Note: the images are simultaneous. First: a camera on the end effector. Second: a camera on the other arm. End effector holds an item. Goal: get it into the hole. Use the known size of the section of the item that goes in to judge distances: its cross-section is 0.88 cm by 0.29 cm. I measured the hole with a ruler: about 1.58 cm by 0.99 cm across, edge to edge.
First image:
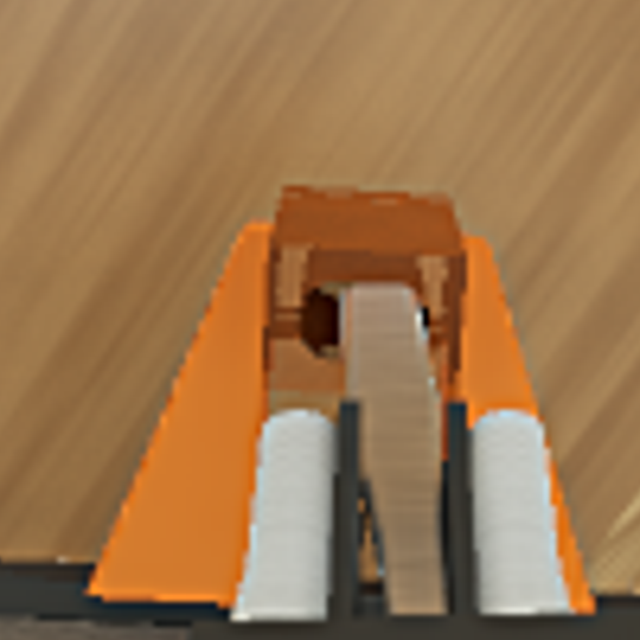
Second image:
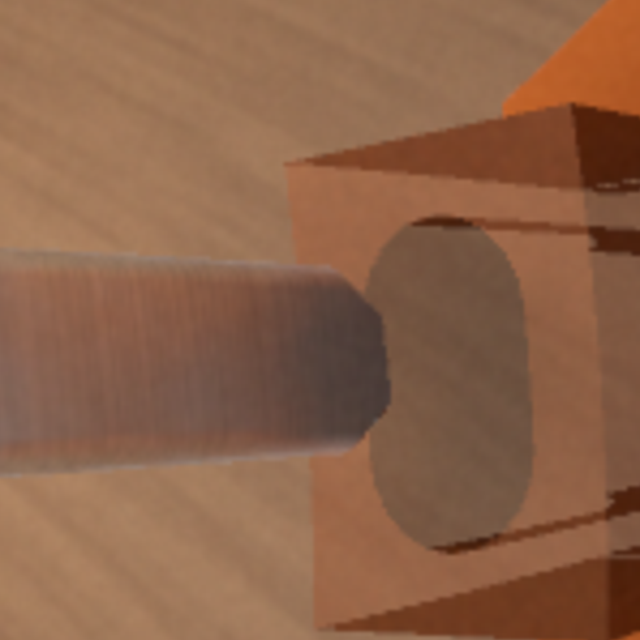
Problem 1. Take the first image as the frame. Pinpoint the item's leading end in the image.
[378, 290]
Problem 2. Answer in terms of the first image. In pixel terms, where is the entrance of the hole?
[363, 324]
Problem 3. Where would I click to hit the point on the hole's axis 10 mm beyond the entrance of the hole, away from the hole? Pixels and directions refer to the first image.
[363, 345]
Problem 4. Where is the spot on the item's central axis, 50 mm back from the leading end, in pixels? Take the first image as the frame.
[395, 431]
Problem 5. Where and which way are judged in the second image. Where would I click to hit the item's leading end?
[373, 359]
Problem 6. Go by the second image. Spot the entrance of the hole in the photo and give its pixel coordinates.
[445, 384]
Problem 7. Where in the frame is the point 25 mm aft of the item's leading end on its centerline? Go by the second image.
[56, 361]
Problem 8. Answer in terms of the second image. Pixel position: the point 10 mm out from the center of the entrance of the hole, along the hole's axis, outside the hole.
[337, 393]
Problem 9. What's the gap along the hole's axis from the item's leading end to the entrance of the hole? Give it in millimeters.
0 mm
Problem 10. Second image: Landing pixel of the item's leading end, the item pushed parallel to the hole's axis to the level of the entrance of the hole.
[375, 359]
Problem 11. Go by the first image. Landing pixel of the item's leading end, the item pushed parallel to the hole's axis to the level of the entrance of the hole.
[378, 290]
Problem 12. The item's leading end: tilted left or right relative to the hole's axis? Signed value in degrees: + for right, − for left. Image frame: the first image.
-1.1
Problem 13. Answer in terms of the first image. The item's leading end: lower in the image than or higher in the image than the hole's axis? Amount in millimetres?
higher, 4 mm
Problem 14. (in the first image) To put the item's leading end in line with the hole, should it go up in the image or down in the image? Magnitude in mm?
down, 4 mm
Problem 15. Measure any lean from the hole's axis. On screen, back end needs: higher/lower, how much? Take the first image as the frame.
Higher, 1.9°
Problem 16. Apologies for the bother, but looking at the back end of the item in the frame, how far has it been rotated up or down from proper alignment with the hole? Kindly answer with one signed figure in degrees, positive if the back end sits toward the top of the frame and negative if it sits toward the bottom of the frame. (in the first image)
-1.9°
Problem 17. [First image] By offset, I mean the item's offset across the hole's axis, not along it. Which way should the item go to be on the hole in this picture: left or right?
left
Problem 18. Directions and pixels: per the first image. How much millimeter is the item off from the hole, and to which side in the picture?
2 mm to the right
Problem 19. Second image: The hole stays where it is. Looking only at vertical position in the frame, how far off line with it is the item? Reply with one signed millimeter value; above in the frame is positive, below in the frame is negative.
+1 mm
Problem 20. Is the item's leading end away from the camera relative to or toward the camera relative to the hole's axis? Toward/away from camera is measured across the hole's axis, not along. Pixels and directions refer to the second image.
away
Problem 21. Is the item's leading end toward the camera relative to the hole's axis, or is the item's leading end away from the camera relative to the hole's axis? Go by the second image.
away
